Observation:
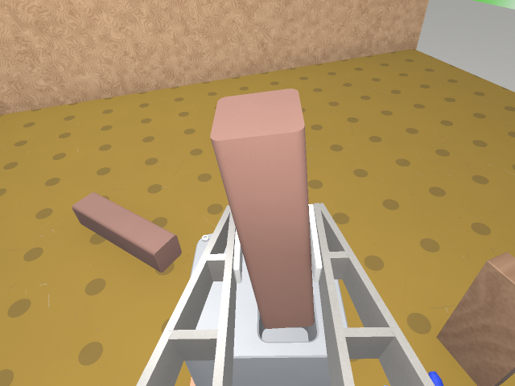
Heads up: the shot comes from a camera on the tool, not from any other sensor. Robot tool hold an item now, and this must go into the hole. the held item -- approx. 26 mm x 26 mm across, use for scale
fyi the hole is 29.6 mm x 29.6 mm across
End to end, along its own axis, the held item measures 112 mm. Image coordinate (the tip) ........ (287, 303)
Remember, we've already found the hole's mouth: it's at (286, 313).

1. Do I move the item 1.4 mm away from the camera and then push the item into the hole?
Not yet. That move goes the wrong way. Swing the item's top 5 degrees right and 2 degrees away from the camera, pivoting on its tip. Move the item 1.4 mm toward the camera. Then guide it straight in.

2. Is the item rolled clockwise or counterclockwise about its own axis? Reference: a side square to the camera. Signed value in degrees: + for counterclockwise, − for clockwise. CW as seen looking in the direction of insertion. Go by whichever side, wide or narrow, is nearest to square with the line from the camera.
-5
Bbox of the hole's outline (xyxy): [259, 288, 318, 341]
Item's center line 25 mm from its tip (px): (282, 276)
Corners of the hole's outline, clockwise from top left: (259, 289), (311, 288), (318, 340), (259, 341)
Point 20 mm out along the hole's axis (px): (287, 292)
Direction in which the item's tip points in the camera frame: [0.13, 0.74, 0.66]
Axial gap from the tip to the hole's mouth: 7.5 mm
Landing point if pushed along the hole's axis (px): (286, 310)
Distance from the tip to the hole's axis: 1.4 mm
